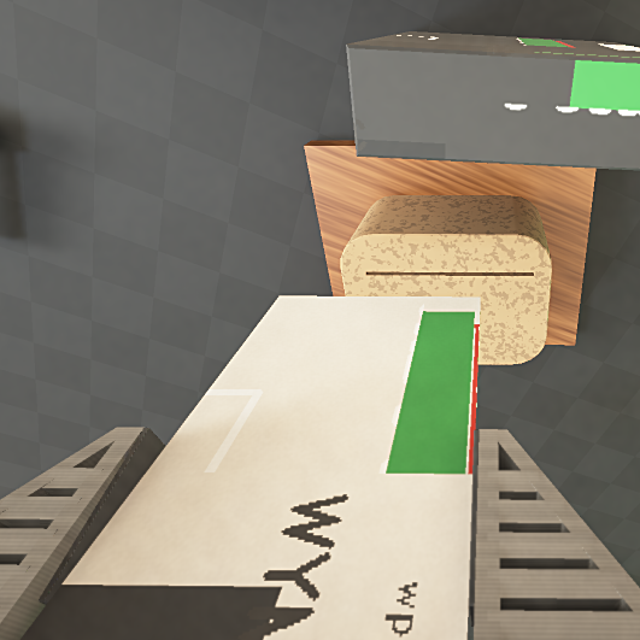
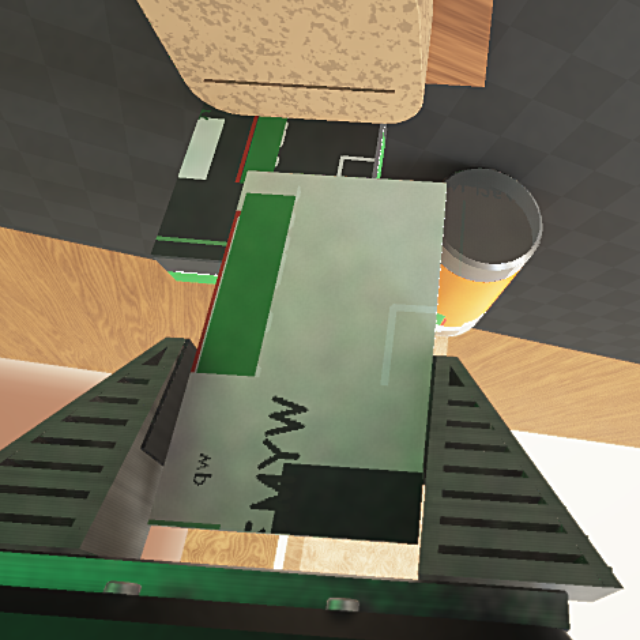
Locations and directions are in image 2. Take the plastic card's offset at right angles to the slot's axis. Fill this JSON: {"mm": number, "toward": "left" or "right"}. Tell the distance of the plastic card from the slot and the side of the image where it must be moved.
{"mm": 17.8, "toward": "left"}

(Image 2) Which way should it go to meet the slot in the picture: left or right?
Left

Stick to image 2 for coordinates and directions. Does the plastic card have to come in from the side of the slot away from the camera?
Yes
